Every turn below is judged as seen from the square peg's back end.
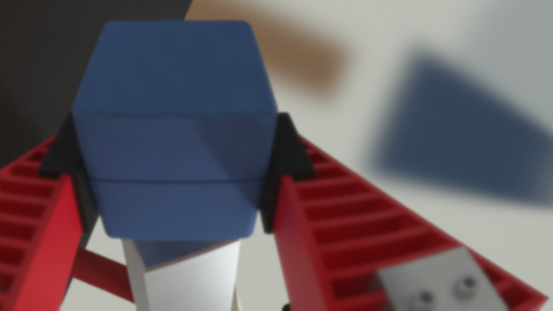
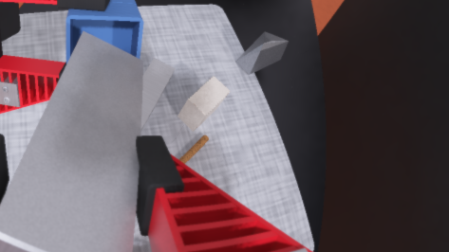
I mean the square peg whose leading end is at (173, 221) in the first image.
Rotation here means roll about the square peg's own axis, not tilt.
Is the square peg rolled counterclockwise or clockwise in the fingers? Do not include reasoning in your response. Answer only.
clockwise
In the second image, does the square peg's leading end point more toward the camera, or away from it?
away
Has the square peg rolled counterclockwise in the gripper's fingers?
no
